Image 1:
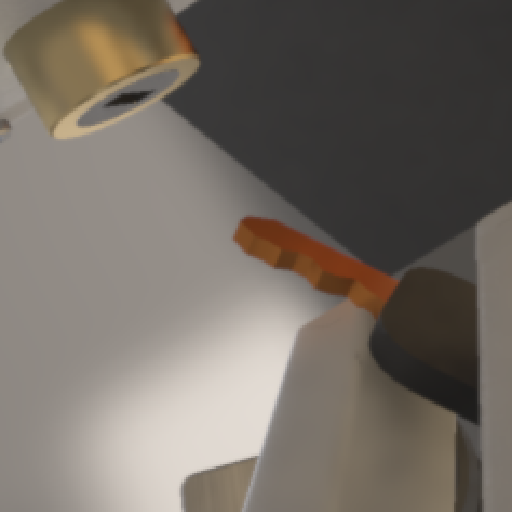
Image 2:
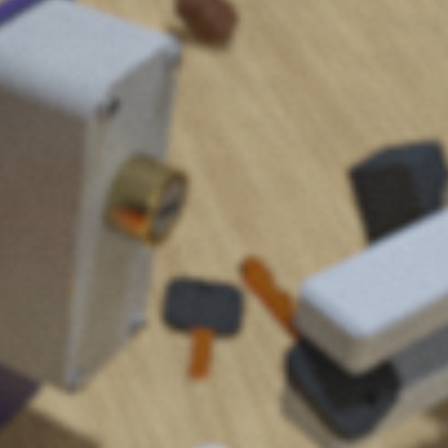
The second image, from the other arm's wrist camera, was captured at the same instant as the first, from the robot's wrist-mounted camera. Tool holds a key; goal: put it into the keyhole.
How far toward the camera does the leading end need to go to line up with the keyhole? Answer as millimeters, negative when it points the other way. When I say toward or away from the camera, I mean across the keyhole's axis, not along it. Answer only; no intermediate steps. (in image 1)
1
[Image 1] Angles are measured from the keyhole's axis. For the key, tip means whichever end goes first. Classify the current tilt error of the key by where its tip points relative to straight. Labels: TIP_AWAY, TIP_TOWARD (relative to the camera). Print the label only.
TIP_AWAY
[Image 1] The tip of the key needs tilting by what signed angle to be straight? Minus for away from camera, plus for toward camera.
+15°
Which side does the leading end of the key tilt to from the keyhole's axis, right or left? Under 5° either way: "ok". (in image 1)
Left
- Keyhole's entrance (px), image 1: [129, 98]
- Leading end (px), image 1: [240, 227]
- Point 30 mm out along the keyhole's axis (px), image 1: [248, 303]
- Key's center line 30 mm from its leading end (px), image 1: [451, 333]
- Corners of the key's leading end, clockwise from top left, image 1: [240, 220], [247, 215], [240, 233], [232, 238]
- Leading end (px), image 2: [243, 258]
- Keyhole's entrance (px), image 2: [168, 209]
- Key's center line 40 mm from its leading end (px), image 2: [359, 394]
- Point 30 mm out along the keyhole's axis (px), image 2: [283, 258]
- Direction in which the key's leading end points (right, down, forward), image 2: [-0.64, -0.76, 0.05]
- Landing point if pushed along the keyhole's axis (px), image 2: [162, 224]
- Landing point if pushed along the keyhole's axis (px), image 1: [157, 85]
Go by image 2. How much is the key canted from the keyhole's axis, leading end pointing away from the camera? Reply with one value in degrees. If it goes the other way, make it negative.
-21
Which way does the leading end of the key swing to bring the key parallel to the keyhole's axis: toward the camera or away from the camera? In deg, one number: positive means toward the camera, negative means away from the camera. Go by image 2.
-21
